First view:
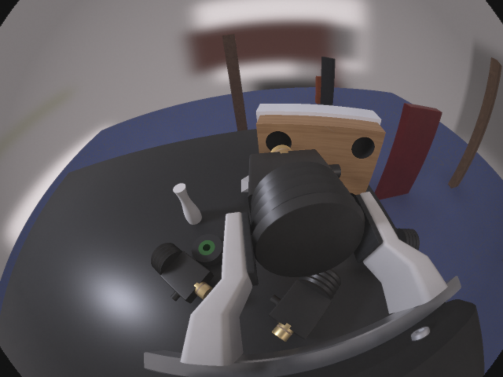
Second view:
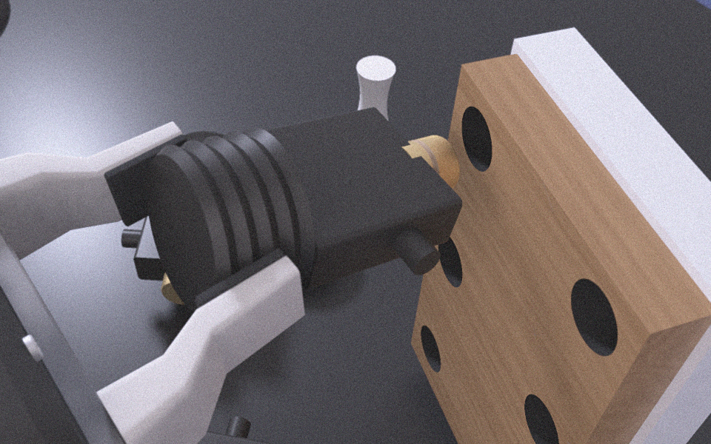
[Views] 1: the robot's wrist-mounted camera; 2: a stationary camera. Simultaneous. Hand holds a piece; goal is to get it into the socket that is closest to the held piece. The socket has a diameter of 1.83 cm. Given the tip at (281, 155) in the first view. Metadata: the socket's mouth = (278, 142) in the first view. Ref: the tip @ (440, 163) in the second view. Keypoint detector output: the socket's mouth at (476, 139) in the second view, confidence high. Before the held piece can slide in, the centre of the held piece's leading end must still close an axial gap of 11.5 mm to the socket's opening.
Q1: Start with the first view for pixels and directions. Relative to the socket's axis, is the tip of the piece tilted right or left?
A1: left
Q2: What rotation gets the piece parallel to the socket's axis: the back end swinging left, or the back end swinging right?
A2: left
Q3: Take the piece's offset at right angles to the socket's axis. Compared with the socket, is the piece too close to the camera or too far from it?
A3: Too far
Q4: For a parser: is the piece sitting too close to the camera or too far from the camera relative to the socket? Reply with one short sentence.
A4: It is too far from the camera.
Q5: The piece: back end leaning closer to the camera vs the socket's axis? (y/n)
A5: yes
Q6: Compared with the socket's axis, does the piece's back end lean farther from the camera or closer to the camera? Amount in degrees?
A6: 13 degrees closer
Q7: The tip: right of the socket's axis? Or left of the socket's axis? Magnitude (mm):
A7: 3 mm right
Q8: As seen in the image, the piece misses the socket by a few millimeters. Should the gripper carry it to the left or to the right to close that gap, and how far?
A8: To the left, 3 mm
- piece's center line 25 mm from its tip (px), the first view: (288, 173)
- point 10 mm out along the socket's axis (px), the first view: (277, 150)
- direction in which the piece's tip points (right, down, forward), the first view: [0.00, -0.53, 0.85]
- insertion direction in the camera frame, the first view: [0.19, -0.68, 0.70]
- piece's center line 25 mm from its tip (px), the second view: (366, 184)
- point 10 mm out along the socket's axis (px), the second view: (443, 146)
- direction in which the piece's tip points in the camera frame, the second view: [0.82, -0.25, 0.52]
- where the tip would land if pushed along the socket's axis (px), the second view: (478, 155)
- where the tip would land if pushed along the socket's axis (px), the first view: (282, 147)
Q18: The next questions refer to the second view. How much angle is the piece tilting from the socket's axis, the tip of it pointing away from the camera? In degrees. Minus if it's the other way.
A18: 17
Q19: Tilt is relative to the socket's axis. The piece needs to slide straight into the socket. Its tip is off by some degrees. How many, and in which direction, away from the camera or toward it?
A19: 17 degrees, away from the camera.
